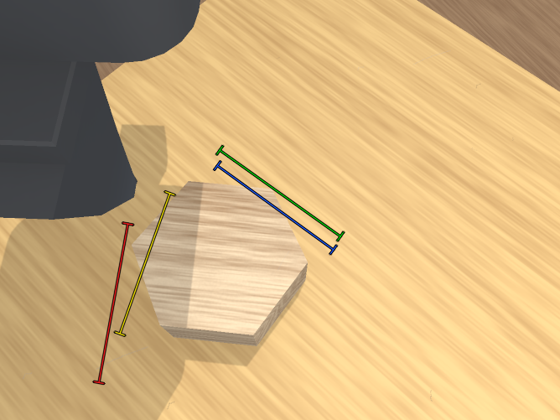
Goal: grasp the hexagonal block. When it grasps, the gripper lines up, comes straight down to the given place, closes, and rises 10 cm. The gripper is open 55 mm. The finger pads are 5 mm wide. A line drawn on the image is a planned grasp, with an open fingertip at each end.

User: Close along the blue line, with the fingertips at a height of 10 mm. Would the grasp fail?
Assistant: Yes
